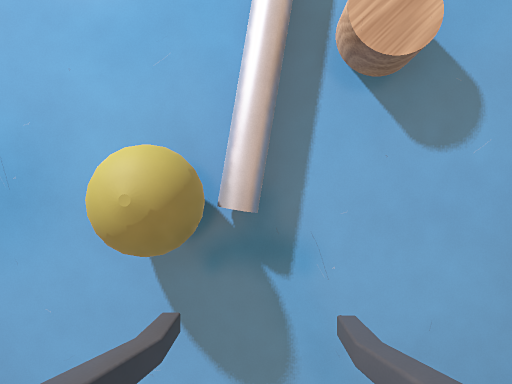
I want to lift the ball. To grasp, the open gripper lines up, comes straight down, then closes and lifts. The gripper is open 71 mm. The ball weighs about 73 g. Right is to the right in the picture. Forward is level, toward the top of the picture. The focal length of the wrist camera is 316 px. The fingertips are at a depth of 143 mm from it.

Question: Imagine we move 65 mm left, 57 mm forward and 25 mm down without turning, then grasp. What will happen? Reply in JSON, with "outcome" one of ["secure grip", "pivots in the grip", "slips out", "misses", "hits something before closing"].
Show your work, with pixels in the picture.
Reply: Open fingertips: [73, 198] and [204, 199]
Their height above the table: 36 mm
Way in: clear.
The fingers overlap it by 26 mm from their tips.
Width at the pads: 59 mm
Once gripped, the pads press on it about 10° from head-on.
Weight: about 73 g
Center of mass: [148, 200], 1 mm horizontally from the middle of where it's gripped
The pads can hold that.
Answer: {"outcome": "secure grip"}

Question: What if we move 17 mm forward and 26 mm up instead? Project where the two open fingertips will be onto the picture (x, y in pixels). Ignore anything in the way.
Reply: [163, 305] and [353, 308]

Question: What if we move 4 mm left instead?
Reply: [172, 323] and [328, 325]

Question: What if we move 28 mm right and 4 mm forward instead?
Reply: [241, 315] and [398, 317]

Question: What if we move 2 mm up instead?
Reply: [179, 324] and [337, 327]
